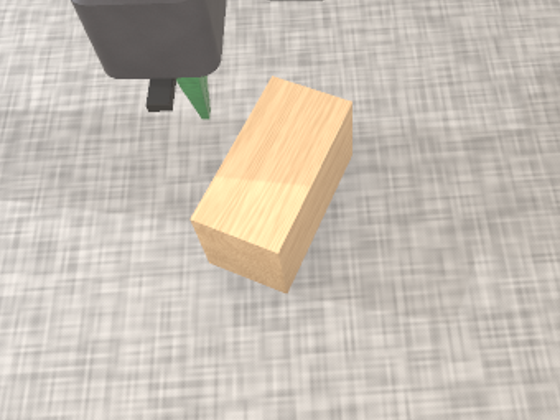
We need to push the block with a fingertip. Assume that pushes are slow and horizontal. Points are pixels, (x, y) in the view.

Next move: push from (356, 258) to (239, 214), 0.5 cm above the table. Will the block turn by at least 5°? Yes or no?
Yes
